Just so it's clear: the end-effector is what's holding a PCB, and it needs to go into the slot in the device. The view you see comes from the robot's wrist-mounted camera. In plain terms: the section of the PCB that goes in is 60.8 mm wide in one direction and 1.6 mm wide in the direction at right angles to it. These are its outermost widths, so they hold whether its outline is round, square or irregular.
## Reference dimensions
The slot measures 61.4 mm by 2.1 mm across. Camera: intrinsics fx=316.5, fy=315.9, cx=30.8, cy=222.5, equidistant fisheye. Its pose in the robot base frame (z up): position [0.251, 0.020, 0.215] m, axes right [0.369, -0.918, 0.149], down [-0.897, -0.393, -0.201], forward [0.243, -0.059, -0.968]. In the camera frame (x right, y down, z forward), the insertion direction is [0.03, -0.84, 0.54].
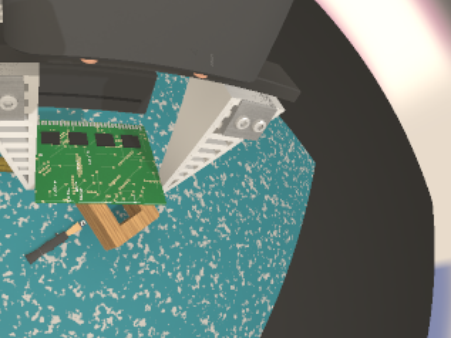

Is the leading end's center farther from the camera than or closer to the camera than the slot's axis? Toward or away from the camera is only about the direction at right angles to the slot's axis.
farther

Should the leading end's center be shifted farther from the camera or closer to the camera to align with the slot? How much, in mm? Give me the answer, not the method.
4.8 mm closer

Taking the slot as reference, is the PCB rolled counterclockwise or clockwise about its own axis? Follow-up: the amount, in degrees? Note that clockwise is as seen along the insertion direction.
0 degrees

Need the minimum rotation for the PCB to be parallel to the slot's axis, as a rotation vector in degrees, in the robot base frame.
[-1, 2, -2]

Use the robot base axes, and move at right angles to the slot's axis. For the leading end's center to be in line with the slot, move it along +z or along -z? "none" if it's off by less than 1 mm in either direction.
+z

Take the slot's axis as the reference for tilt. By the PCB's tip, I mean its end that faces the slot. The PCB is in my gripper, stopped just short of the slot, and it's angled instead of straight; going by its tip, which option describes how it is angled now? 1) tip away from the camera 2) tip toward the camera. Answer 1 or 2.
2

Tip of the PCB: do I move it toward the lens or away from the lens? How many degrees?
Away from the lens, 3°

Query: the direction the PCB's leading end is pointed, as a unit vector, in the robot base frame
[0.90, 0.31, -0.31]
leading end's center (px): x=90, y=122
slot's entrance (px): x=90, y=96
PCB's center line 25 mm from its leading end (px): x=96, y=156
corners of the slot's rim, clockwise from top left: x=37, y=92, x=141, y=99, x=140, y=102, x=37, y=95
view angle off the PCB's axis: 43 degrees
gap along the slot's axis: 17.9 mm
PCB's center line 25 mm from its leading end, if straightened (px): x=95, y=155
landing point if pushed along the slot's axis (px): x=87, y=103
